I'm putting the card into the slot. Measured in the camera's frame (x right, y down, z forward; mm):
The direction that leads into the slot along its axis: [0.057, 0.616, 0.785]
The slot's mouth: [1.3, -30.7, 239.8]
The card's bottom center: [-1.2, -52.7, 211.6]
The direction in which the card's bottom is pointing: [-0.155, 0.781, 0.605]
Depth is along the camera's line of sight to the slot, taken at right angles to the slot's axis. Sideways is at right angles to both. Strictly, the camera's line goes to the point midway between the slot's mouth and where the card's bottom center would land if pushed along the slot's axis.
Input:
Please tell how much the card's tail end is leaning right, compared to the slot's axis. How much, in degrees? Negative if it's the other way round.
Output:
13
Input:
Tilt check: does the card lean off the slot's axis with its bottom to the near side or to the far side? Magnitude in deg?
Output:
14° to the near side
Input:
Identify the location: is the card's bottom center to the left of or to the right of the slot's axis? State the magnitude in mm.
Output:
0.5 mm left
